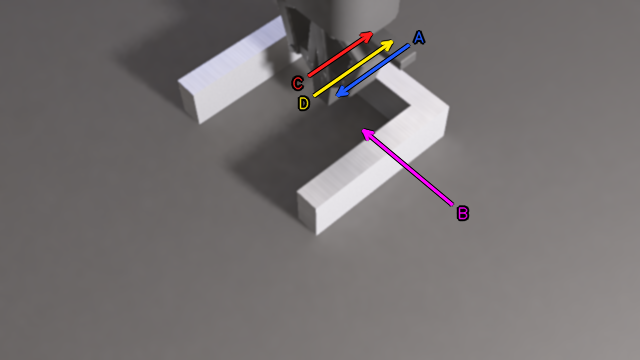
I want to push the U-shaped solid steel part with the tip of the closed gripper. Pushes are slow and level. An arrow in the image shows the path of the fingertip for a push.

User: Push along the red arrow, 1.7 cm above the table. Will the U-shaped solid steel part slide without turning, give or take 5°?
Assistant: No.
